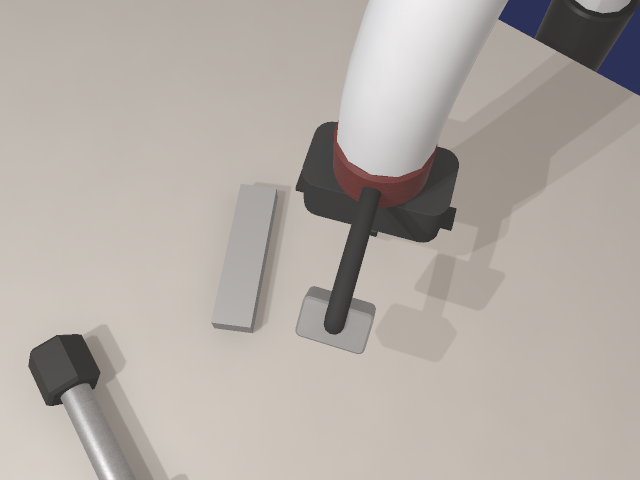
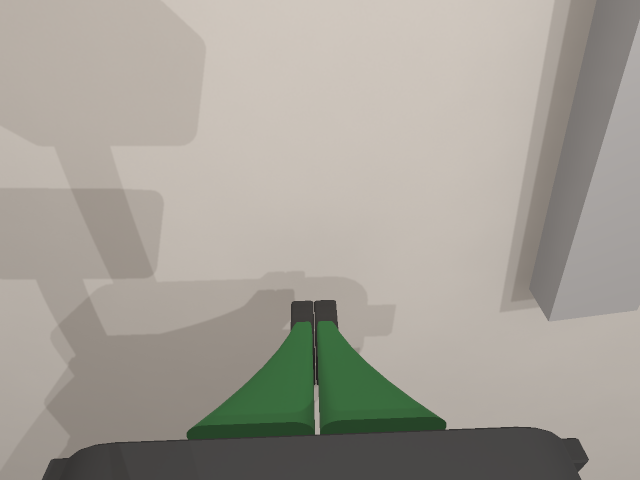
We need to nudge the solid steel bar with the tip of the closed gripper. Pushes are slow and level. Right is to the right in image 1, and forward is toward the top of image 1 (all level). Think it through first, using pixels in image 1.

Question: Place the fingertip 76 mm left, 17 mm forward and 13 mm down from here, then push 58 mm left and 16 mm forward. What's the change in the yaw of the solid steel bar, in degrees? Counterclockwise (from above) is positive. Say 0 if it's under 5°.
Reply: Center of mass: (246, 255)
Path: (289, 216) to (228, 201)
Looking along the push, its line passes 48 mm right of the center of mass.
Pushing on the right turns it counterclockwise.
Answer: 36
